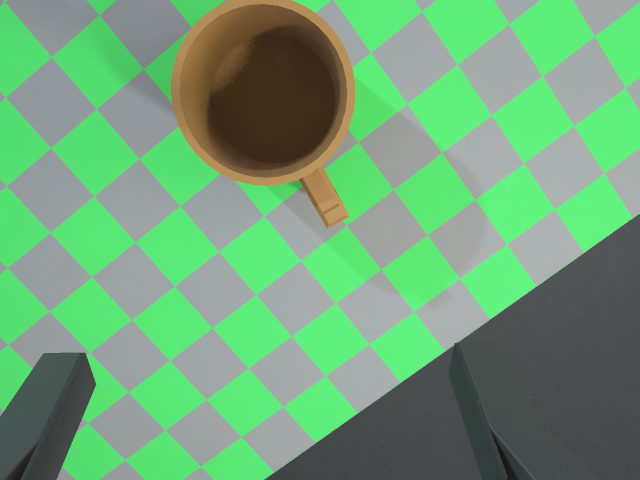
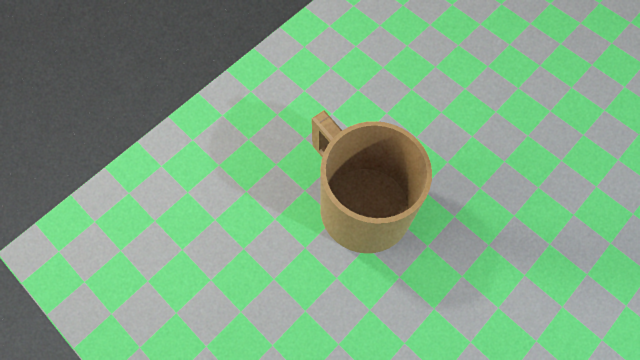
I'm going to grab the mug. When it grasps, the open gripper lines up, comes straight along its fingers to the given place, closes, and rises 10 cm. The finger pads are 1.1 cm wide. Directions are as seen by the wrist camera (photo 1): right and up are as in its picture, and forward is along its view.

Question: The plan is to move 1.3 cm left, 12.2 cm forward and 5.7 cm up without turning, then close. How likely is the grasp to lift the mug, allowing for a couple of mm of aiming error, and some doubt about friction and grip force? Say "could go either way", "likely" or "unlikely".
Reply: likely

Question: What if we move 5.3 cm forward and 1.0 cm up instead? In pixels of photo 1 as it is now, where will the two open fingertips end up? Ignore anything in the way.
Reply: (161, 301) and (411, 295)

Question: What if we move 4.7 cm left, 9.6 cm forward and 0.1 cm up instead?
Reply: (80, 309) and (282, 304)
